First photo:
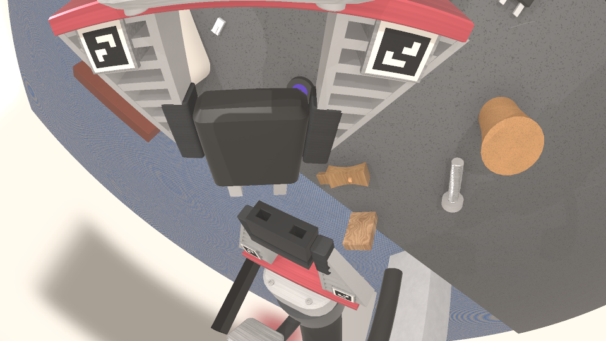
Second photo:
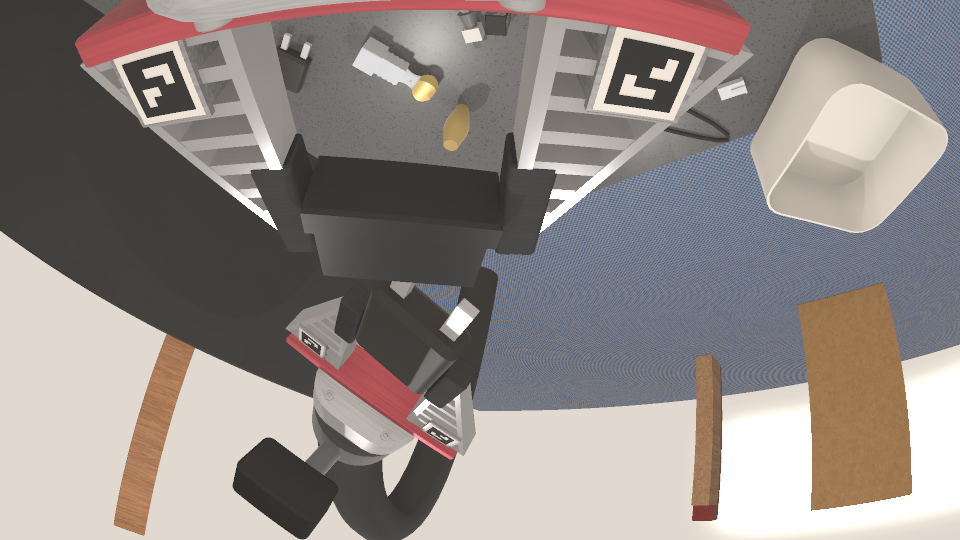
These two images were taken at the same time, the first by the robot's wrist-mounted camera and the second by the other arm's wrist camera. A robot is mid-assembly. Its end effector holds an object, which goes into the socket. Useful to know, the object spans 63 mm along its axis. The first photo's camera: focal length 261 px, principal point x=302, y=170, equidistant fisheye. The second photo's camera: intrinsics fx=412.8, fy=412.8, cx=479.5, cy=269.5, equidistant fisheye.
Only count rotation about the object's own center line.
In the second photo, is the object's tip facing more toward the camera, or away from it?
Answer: Toward

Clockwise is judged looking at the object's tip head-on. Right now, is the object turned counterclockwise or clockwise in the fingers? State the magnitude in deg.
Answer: Clockwise, 6 deg

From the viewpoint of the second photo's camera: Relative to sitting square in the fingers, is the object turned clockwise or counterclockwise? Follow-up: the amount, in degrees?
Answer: Clockwise, 6 deg
